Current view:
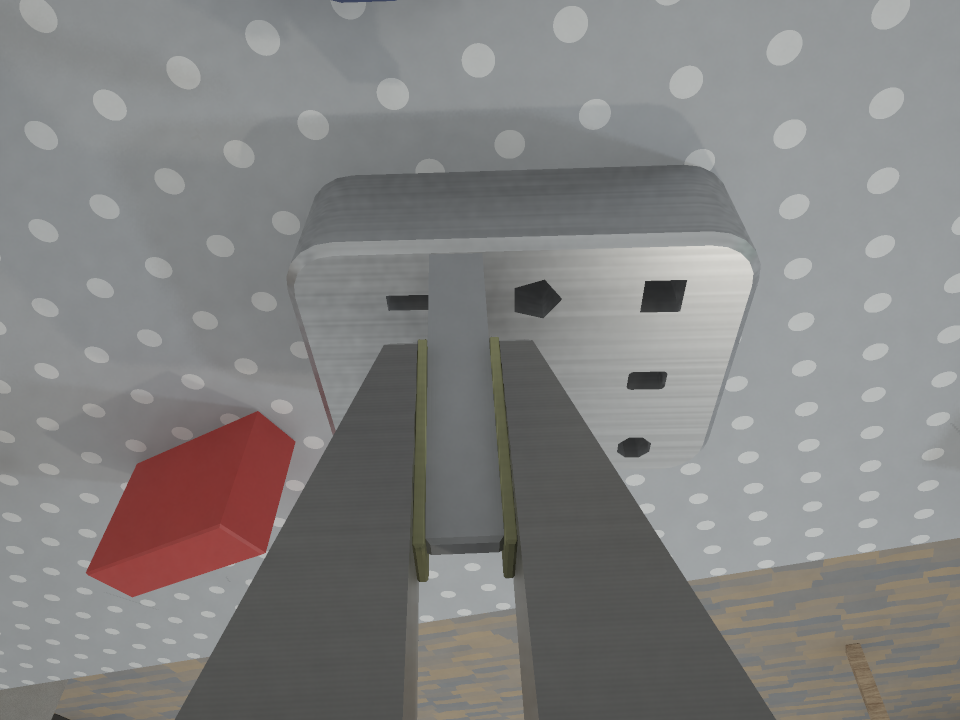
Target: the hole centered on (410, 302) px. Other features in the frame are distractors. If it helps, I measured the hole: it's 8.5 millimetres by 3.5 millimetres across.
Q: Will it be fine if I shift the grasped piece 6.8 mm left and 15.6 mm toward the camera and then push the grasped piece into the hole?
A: No. That move goes the wrong way. Swing the grasped piece's rear end 4° left, pivoting on its leading end. Roll it 2° counterclockwise, as seen from its rear end. Shift the grasped piece 6.8 mm left and 15.6 mm away from the camera. Then slide it straight in.

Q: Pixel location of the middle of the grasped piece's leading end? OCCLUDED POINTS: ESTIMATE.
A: (455, 259)

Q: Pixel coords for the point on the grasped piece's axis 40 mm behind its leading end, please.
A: (462, 473)

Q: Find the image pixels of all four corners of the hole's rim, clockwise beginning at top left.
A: (385, 295), (433, 294), (435, 309), (388, 310)

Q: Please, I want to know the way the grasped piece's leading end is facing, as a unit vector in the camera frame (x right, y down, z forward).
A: [-0.05, -0.72, 0.69]

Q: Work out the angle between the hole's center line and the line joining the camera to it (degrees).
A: 40°

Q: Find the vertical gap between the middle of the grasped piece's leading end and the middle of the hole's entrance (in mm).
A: 7.0 mm

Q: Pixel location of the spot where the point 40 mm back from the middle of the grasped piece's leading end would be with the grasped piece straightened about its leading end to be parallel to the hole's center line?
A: (442, 467)

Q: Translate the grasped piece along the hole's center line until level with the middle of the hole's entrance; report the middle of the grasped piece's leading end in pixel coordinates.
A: (457, 234)
